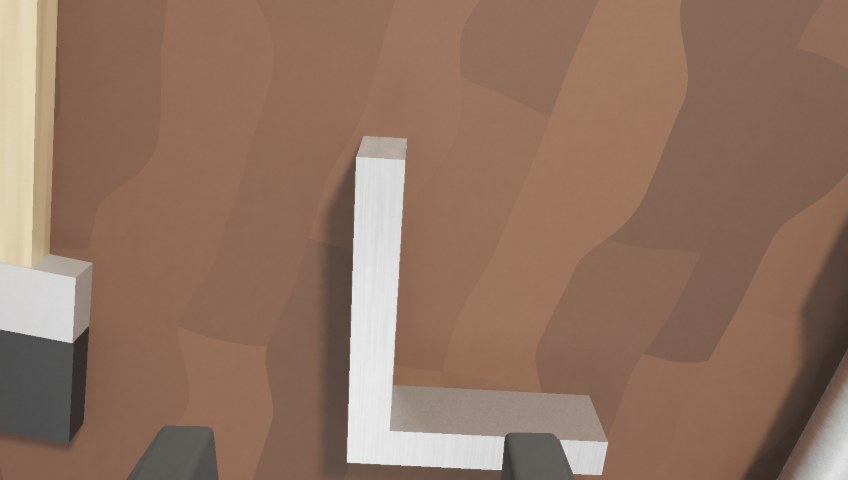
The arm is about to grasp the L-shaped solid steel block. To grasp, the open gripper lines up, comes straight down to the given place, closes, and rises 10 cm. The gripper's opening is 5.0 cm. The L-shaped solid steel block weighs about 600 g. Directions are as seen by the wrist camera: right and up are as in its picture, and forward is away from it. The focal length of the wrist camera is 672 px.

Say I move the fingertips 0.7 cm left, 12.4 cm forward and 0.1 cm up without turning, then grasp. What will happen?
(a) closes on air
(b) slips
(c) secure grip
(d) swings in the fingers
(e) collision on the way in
c

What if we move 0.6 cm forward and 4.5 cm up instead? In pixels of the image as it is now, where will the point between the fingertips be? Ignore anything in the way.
[363, 215]

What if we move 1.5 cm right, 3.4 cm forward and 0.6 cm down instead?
[441, 443]

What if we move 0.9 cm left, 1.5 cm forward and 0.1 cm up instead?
[322, 438]

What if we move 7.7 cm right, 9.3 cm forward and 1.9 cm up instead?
[631, 308]

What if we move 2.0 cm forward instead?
[369, 437]
